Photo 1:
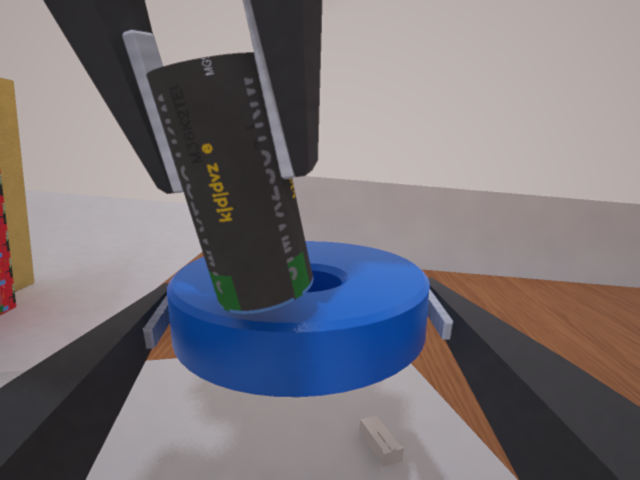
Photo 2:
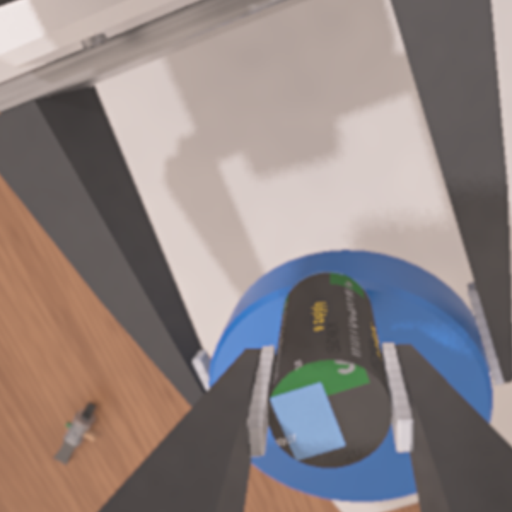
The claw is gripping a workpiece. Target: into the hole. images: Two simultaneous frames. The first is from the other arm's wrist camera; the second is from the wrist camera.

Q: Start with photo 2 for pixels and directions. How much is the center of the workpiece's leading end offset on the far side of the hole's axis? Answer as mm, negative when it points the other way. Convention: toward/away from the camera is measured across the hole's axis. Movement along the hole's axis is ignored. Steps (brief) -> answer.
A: Photo 2: leading end at (327,313), hole at (336,388)
Photo 1: leading end at (266,286), hole at (303,276)
Let g be the gap along the axis, d the offset away from photo 2's camera, and s the offset to the right in photo 2
s ≈ -5.6 mm
In photo 2 it looks -16.0 mm out along the axis: 0.64 g + 0.77 d + 0.02 s = -16.0
In photo 1 it looks -2.2 mm out along the axis: 0.95 g + 0.28 d + 0.16 s = -2.2
Solving: g = 6.2 mm, d = -25.8 mm
So: -25.8
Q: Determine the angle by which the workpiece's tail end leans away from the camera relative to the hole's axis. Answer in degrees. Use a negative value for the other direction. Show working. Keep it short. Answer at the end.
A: If it were straight, the workpiece would be seen about 33° from end-on
It's seen about 23° from end-on
Its tail end leans 33 - 23 = 10° nearer to the camera, so its leading end points further from the camera
So: -10
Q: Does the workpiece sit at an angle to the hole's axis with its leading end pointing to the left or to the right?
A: left
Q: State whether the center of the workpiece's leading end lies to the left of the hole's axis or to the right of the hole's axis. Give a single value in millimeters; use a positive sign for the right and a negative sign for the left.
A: -5.6
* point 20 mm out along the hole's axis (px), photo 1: (302,205)
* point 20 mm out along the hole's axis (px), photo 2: (325,443)
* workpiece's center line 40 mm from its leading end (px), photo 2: (329,405)
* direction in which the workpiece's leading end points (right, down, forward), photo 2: [-0.03, -0.35, 0.94]
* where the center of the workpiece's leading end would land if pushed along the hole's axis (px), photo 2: (331,299)
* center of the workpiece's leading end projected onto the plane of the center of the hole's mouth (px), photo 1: (267,314)
